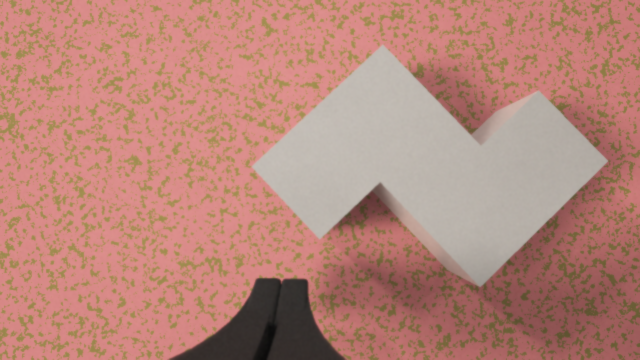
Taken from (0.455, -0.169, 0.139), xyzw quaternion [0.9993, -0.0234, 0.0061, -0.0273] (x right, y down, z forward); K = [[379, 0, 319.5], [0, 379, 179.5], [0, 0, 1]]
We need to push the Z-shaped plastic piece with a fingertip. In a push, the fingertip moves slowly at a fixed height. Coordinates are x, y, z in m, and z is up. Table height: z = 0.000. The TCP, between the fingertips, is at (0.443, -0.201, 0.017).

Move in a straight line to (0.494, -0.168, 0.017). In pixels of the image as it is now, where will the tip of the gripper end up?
(435, 192)

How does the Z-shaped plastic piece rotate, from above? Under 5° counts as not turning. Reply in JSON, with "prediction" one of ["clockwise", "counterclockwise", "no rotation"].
{"prediction": "counterclockwise"}
